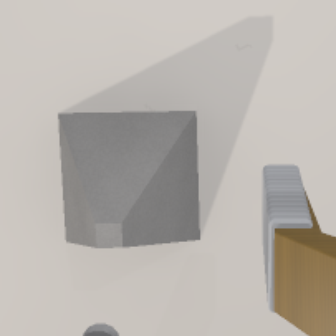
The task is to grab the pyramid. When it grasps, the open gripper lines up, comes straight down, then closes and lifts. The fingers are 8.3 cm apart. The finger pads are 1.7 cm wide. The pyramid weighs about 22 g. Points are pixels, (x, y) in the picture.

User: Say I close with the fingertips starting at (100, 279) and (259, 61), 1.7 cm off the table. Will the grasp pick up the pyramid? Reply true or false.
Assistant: false
